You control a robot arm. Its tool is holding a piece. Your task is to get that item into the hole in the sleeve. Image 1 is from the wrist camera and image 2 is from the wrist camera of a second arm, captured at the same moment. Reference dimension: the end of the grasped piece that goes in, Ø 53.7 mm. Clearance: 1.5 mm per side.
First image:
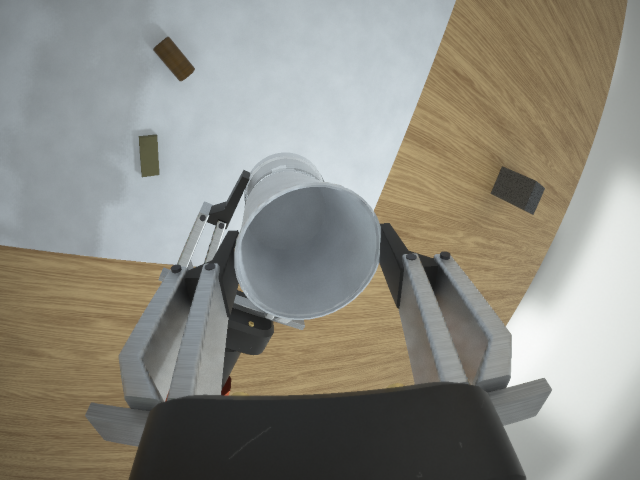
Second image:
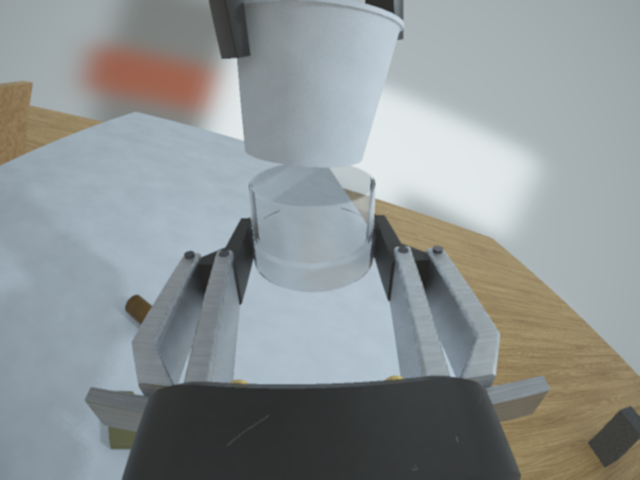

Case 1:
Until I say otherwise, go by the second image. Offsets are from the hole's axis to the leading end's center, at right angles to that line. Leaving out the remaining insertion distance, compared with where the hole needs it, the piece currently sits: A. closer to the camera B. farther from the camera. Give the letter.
B

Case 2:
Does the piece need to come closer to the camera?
Yes.

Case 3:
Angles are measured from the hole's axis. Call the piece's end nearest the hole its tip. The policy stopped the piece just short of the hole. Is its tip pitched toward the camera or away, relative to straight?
Its tip is pitched toward the camera.

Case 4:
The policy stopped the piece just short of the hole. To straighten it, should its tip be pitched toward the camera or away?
Its tip should be pitched away from the camera.

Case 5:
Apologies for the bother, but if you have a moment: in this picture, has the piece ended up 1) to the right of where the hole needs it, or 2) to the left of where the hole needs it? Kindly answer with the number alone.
2

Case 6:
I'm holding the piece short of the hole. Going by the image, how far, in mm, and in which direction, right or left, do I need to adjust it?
3.5 mm, right

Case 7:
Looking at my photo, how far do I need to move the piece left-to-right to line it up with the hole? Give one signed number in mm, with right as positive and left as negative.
+3.5 mm

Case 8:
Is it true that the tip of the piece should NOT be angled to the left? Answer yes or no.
yes

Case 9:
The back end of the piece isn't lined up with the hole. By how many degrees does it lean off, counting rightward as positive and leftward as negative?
+6.3°

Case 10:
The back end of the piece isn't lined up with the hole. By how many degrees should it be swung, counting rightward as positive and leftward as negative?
-6.3°
